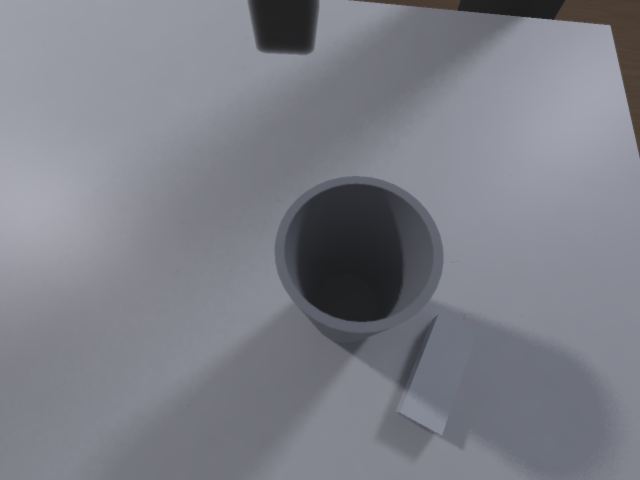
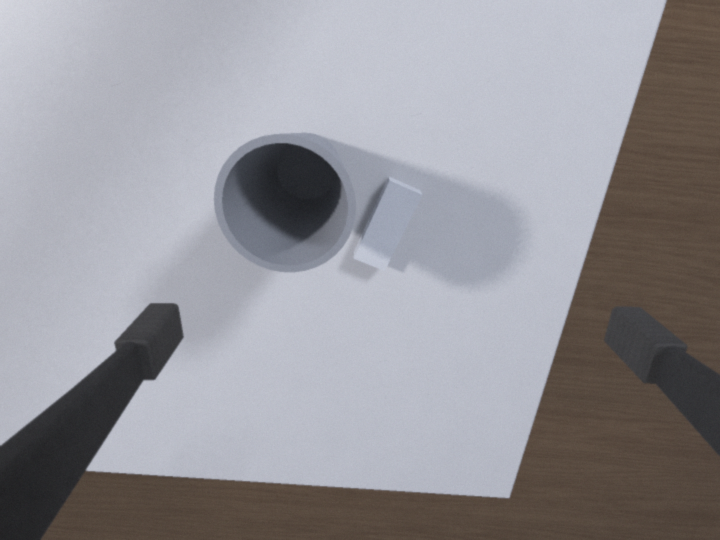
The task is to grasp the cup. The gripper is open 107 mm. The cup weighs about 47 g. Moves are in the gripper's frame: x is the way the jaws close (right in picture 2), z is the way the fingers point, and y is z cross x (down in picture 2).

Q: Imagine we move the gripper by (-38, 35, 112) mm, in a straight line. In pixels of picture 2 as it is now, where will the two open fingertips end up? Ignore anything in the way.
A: (195, 270) and (405, 272)

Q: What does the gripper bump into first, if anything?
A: Nothing
